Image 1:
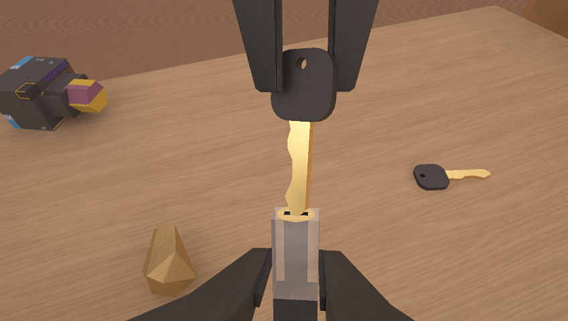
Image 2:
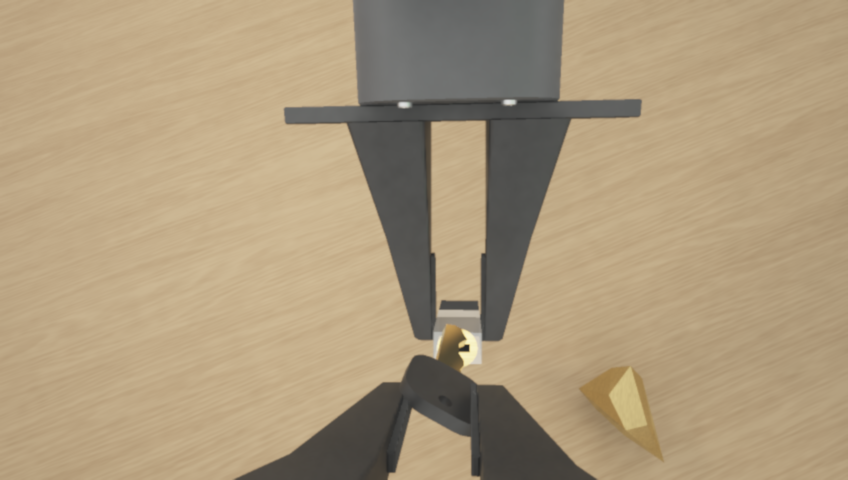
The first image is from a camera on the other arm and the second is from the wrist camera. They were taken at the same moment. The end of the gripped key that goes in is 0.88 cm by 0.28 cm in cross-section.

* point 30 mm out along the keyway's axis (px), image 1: (295, 137)
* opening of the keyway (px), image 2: (457, 348)
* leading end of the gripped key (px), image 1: (295, 214)
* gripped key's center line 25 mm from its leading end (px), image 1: (299, 146)
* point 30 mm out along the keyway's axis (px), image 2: (455, 378)
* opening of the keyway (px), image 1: (296, 213)
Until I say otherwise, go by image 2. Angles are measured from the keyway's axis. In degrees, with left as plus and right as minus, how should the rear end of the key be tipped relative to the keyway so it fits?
-2°
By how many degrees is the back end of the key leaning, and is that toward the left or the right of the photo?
2°, toward the left.
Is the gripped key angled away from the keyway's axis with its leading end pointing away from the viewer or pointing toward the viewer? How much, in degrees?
toward, 6°
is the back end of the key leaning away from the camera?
yes
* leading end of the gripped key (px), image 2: (456, 330)
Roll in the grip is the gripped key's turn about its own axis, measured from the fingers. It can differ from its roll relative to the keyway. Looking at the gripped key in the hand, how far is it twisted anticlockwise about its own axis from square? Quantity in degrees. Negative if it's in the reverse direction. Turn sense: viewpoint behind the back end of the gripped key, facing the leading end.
-29
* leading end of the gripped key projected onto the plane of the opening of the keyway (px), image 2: (456, 327)
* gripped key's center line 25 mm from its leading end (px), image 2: (450, 359)
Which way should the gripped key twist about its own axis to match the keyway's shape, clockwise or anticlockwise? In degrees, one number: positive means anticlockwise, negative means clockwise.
+29
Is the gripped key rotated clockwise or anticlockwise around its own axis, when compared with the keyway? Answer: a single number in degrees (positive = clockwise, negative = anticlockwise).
+29
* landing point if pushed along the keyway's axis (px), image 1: (295, 222)
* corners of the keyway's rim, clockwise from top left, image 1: (284, 211), (308, 212), (308, 215), (283, 214)
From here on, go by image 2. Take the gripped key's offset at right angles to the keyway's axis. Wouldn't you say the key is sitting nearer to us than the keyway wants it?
Yes
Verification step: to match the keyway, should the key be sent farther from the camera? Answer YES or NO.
YES
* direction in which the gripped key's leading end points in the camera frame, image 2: [0.13, -0.19, 0.97]
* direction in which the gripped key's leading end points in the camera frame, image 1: [-0.05, 0.98, 0.17]
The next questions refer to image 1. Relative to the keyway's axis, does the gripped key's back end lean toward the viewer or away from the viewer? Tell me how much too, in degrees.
away, 5°
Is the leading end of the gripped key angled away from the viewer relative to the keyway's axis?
no
